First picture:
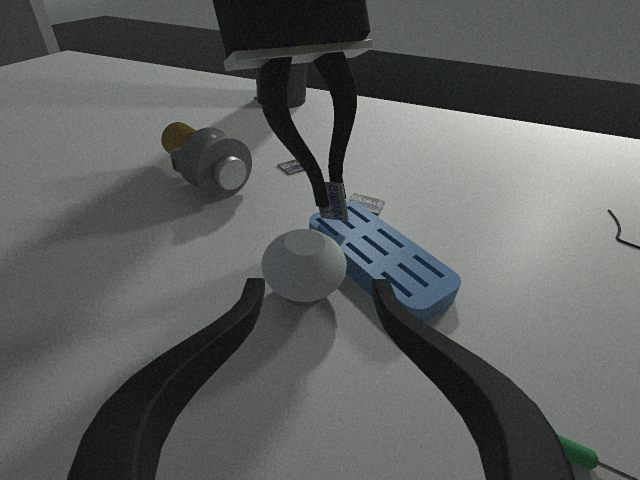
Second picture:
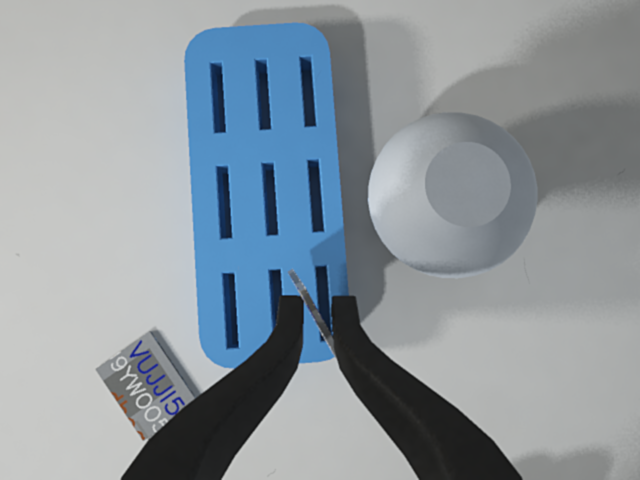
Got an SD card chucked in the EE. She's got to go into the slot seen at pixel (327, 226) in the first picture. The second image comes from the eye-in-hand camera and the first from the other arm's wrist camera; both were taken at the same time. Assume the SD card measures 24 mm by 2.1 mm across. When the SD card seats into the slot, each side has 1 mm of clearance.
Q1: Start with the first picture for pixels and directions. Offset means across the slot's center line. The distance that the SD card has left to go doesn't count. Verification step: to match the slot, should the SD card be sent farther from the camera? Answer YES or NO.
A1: NO

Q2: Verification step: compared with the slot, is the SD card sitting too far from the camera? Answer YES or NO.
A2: YES

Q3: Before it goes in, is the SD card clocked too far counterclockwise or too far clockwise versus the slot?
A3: counterclockwise

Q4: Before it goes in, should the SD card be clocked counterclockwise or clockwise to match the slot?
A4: clockwise

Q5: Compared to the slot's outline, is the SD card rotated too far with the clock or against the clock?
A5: against

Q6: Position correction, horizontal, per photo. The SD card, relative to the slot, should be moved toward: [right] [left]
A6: Left

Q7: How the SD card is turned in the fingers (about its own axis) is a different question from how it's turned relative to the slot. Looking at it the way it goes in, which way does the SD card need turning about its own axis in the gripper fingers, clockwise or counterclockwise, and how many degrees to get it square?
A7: 29° clockwise

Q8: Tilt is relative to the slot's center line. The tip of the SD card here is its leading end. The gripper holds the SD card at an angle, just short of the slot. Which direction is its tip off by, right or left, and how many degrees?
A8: Right, 14 degrees

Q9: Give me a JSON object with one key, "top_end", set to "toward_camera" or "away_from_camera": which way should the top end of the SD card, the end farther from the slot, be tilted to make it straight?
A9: {"top_end": "toward_camera"}
